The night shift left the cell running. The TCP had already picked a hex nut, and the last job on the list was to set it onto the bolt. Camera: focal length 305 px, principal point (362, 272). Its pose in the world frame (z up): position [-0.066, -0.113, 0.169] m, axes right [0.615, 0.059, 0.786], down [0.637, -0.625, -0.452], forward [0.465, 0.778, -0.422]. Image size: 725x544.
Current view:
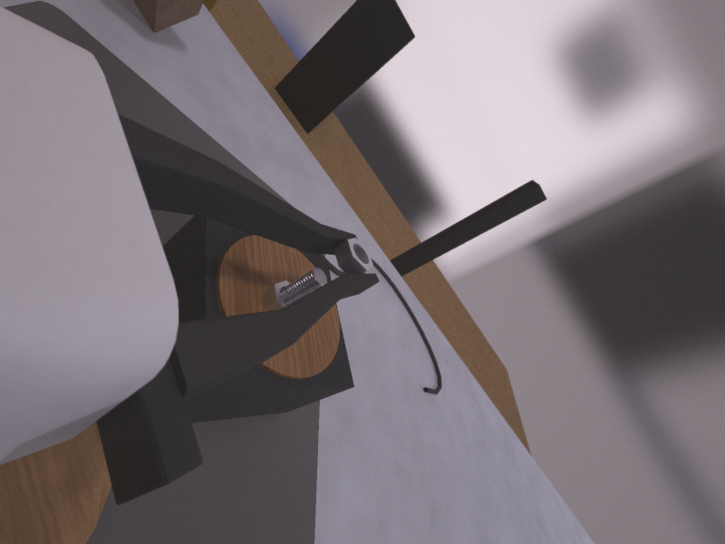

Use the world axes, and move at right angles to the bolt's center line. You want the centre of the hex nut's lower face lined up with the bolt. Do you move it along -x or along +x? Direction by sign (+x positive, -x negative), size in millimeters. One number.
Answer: -2.5

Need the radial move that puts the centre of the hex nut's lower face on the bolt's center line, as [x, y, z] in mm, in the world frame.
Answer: [-2.5, -2.3, 0.0]

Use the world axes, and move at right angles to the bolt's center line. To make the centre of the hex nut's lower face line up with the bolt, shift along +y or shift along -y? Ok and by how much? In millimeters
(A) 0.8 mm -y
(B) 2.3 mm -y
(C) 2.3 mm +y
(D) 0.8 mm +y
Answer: B

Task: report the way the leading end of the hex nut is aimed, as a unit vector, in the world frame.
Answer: [0.04, -0.04, -1.00]

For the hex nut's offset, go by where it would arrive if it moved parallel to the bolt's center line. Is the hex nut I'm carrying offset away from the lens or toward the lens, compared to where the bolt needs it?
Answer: It's offset away from the lens.

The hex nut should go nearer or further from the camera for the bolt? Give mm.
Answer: Nearer, 3.2 mm.

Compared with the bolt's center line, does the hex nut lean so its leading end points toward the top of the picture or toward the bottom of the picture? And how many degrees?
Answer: down, 3°

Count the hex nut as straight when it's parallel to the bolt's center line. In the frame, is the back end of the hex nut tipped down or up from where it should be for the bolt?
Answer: up
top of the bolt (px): (320, 276)
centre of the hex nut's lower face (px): (347, 263)
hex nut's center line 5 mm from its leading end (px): (355, 257)
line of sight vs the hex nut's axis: 64°
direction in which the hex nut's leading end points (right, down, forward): [-0.76, 0.50, 0.41]
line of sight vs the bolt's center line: 58°
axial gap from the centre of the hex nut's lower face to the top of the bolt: 13.9 mm
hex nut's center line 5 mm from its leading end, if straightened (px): (355, 258)
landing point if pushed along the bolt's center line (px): (325, 276)
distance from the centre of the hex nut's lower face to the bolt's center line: 3.4 mm
